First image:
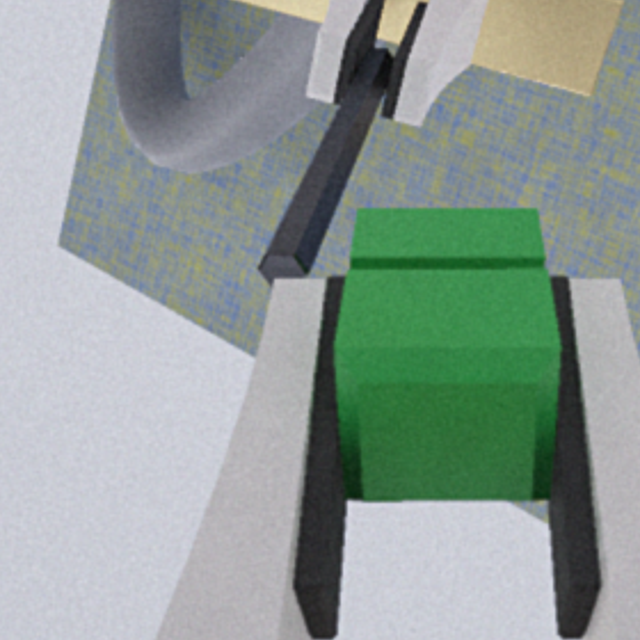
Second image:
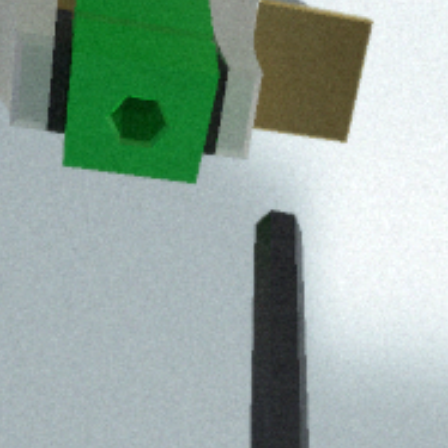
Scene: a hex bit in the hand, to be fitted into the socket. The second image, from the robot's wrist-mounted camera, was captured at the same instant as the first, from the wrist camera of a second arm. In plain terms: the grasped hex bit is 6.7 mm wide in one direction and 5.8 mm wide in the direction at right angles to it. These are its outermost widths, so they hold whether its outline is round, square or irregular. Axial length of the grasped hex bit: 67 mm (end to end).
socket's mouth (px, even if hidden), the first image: [447, 277]
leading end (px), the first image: [282, 272]
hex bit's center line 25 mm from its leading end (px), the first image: [328, 171]
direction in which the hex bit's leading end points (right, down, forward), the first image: [-0.10, 0.44, -0.89]
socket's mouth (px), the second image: [138, 122]
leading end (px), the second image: [278, 226]
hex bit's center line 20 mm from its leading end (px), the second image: [279, 324]
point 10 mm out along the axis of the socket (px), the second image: [139, 165]
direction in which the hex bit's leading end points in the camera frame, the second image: [-0.02, -0.72, 0.69]
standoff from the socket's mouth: 10.3 mm
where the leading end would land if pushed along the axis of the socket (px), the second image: [270, 182]
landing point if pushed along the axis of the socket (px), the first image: [267, 327]

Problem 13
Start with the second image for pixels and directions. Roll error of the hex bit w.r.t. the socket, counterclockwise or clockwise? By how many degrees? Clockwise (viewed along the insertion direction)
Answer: 1° counterclockwise

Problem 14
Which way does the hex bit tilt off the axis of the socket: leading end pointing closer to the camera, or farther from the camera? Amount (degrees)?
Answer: 2° farther

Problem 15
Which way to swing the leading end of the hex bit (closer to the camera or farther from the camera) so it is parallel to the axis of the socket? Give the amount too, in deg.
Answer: 2° closer

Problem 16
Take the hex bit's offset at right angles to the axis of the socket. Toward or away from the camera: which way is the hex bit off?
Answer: Away from the camera

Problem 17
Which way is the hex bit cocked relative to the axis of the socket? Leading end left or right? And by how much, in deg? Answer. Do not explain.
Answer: 6° right

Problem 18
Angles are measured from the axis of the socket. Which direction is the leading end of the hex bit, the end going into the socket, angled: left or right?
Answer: right

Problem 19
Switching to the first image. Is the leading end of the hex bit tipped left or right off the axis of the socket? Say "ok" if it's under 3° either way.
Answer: left

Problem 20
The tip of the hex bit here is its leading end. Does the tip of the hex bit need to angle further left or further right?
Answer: Further right
